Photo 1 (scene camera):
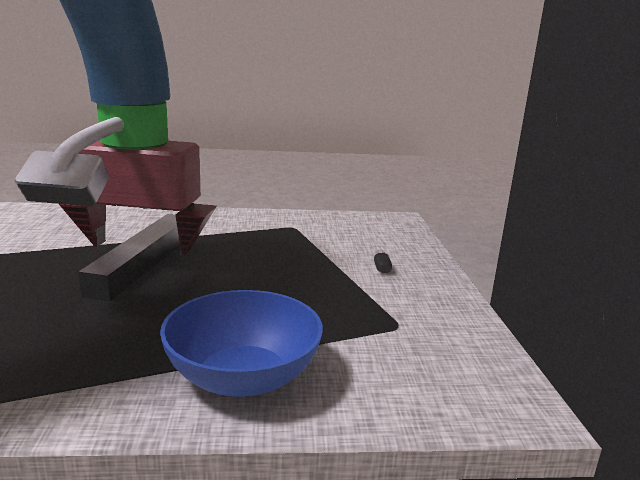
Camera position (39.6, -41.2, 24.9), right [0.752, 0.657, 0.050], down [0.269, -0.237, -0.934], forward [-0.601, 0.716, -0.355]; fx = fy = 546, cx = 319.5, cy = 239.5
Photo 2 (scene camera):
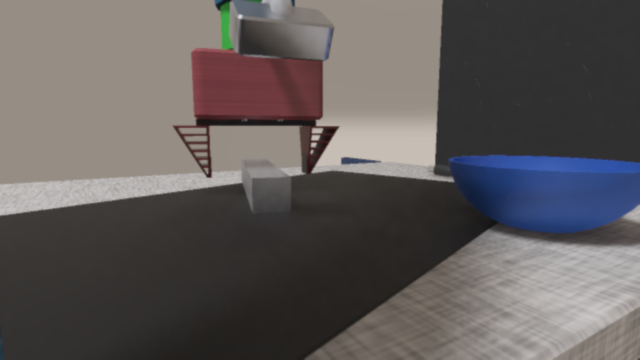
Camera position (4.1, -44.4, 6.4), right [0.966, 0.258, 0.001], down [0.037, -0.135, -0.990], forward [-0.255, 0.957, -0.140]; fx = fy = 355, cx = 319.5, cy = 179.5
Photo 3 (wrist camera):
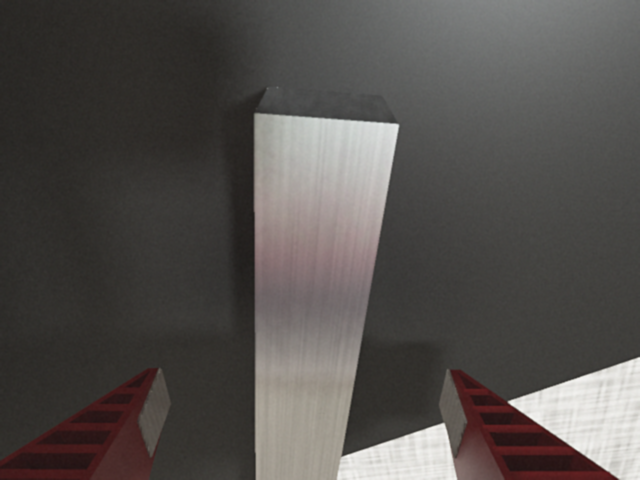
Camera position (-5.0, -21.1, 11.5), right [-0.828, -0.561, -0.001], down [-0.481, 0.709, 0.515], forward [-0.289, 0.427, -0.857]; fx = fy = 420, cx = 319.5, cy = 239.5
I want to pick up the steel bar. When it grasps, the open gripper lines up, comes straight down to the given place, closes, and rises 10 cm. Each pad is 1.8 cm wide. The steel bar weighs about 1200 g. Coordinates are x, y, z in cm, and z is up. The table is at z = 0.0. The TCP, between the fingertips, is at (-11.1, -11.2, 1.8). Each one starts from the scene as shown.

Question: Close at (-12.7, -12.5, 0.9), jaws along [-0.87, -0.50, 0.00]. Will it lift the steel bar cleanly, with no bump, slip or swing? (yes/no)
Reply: yes

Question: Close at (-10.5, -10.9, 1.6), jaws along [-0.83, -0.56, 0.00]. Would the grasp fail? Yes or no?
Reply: No

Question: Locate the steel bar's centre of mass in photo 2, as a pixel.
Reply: (260, 179)
